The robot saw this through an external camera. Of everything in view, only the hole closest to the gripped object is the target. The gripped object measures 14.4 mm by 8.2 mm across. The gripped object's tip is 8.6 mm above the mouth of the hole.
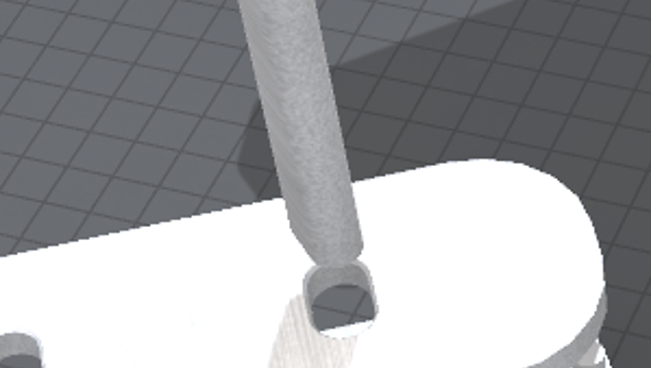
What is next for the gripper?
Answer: Turn the gripped object 17.6° clockwise, as seen from its top. Shift the gripped object 5 mm toward the viewer. Then guide it straight in.
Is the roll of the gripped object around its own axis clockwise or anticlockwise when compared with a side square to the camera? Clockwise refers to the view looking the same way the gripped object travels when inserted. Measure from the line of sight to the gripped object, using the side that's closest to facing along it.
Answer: anticlockwise
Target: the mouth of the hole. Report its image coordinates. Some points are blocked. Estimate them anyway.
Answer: (340, 296)
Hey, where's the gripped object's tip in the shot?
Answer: (326, 236)
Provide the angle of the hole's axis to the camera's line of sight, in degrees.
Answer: 43.2°
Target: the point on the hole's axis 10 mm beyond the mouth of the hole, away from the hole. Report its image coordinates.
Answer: (330, 251)
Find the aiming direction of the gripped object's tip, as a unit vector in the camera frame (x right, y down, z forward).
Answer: [0.08, 0.67, 0.74]
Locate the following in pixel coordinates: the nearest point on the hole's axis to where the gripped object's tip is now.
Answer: (331, 257)
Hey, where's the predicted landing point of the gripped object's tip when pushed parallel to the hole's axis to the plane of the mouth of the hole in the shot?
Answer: (335, 275)
